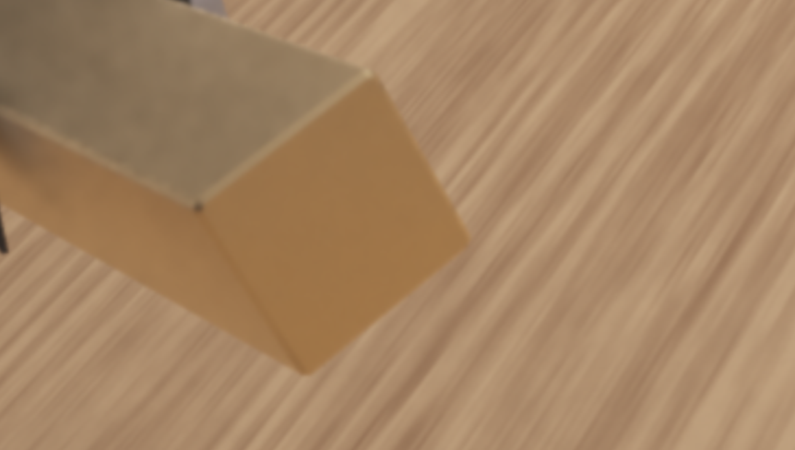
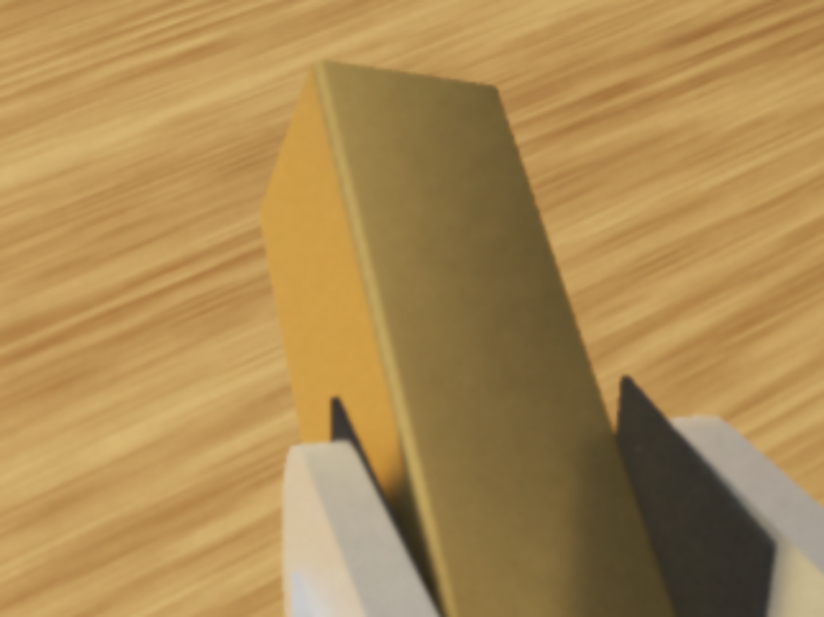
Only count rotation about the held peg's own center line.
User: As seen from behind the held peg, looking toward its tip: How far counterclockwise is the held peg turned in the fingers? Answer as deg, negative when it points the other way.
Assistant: -14
